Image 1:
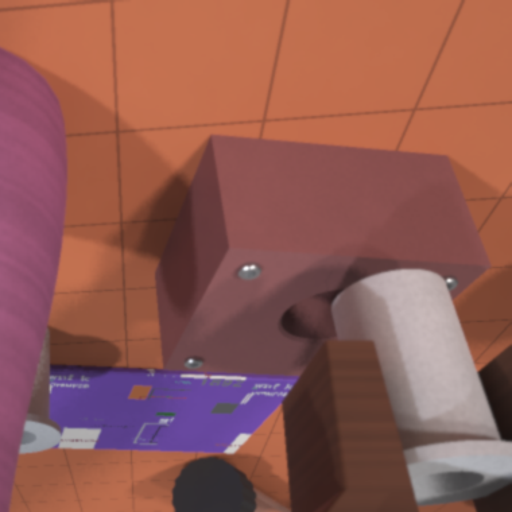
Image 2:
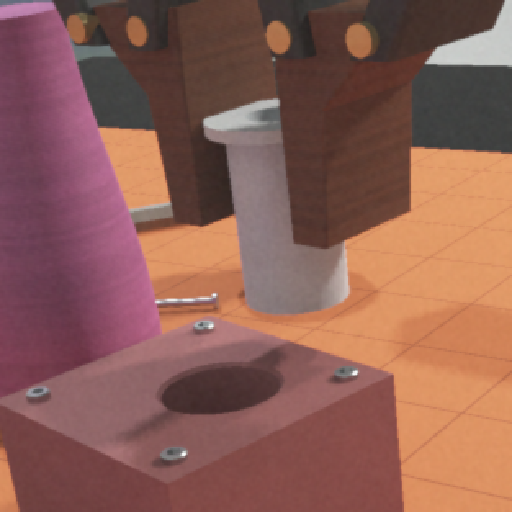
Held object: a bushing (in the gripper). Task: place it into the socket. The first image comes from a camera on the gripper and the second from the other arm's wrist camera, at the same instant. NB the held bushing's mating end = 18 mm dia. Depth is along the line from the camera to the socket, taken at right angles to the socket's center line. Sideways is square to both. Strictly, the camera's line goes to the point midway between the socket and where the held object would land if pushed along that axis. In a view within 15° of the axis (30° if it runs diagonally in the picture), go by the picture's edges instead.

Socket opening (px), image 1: (332, 317)
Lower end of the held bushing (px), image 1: (387, 299)
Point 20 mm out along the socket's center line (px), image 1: (354, 410)
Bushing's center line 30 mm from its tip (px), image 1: (438, 474)
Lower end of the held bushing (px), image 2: (297, 296)
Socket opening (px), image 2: (220, 386)
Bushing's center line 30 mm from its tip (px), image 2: (278, 122)
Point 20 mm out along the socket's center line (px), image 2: (203, 272)
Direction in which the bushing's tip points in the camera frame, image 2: [0.09, 0.89, 0.44]
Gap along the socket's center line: 8.9 mm
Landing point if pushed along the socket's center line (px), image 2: (303, 343)
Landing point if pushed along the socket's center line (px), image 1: (374, 256)
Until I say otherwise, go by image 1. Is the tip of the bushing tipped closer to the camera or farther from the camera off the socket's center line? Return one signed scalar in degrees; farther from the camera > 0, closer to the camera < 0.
0
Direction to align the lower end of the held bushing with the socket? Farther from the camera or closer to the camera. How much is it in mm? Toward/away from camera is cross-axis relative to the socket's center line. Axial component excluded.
Farther, 18.4 mm
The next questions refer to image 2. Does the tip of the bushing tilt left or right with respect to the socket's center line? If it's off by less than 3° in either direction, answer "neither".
neither
